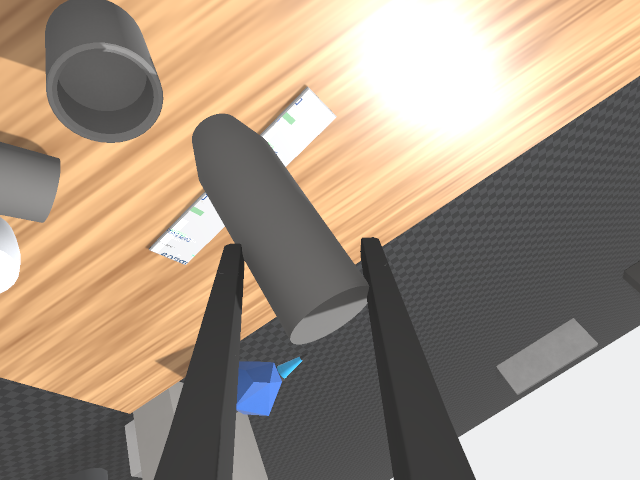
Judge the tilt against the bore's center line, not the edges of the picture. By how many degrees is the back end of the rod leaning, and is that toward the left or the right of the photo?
7°, toward the right.

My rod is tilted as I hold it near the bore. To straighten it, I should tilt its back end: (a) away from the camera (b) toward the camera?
b

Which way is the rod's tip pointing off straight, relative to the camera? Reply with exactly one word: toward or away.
toward

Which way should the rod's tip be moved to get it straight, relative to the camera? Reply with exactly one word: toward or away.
away

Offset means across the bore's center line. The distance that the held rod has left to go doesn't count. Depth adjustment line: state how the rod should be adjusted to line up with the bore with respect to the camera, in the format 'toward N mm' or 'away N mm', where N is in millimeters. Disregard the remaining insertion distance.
toward 23 mm

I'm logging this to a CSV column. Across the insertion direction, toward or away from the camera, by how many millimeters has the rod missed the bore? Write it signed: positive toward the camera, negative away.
-23

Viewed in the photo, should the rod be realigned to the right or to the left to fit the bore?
Left
